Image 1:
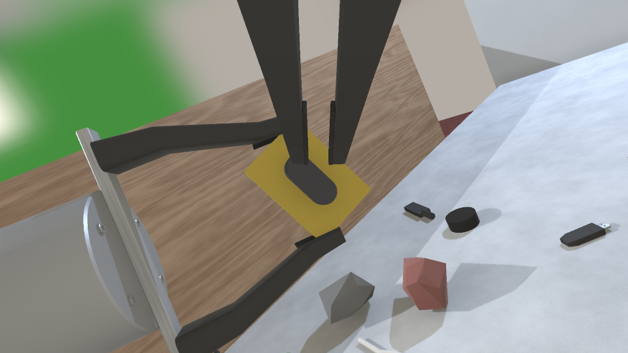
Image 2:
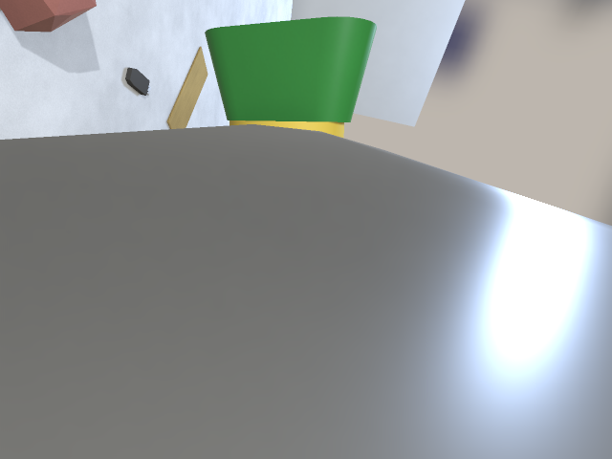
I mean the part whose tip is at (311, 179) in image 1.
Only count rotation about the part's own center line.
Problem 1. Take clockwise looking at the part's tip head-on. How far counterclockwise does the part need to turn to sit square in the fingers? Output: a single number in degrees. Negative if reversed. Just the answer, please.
-24
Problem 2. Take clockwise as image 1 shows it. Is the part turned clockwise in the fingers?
No
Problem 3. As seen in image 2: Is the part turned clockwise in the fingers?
Yes
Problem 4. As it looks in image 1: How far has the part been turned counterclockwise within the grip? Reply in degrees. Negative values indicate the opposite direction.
24
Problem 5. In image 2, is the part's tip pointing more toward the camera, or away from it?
Away
